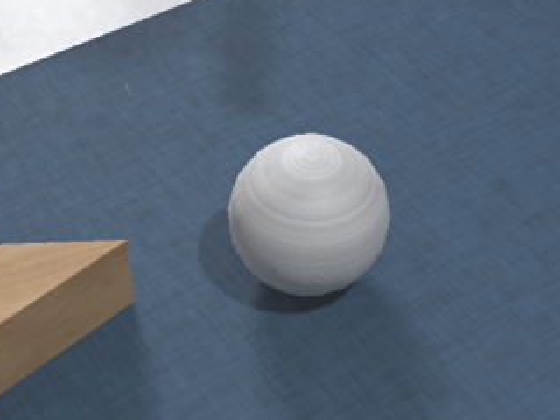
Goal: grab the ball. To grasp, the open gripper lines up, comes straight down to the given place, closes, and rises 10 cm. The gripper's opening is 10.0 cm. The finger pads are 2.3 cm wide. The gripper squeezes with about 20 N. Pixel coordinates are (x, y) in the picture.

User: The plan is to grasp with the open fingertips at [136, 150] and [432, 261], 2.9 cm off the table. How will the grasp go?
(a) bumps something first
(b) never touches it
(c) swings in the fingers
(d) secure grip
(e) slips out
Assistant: d
